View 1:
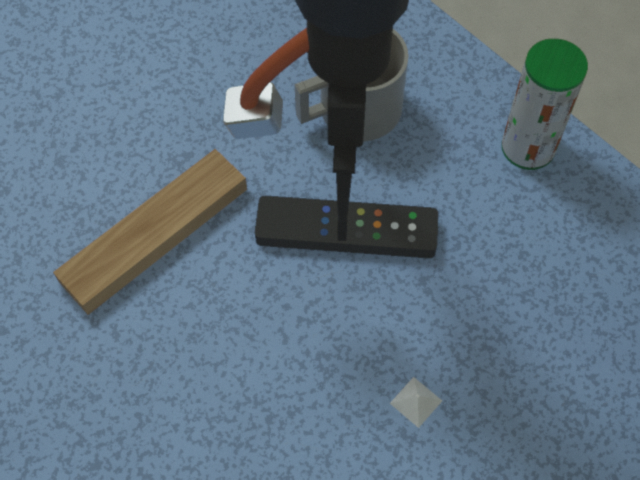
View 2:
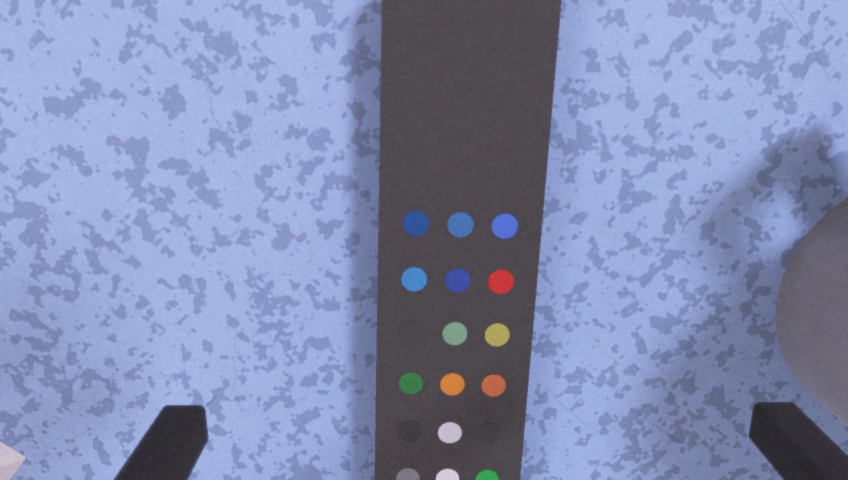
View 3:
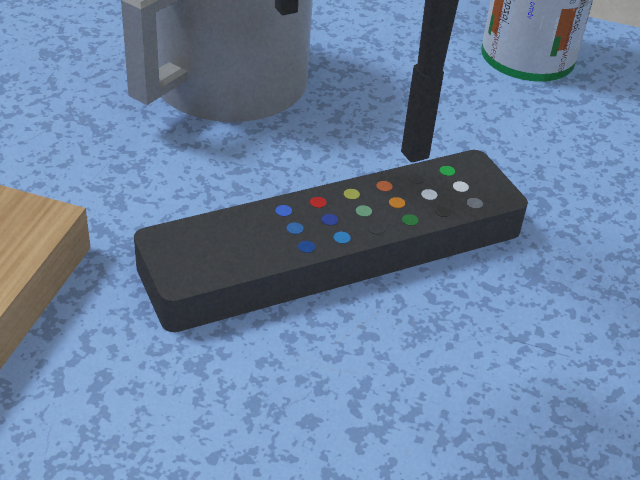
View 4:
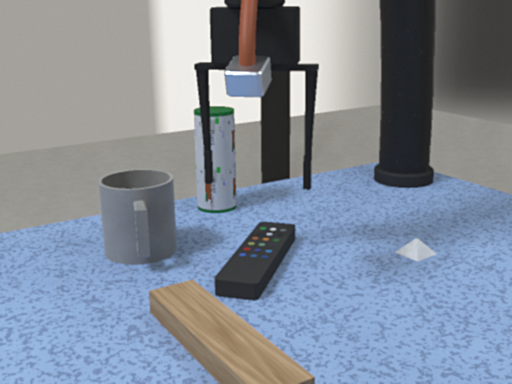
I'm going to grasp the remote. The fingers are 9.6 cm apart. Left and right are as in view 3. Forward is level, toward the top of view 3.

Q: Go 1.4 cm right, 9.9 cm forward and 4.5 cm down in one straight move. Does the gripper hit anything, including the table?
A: Yes.
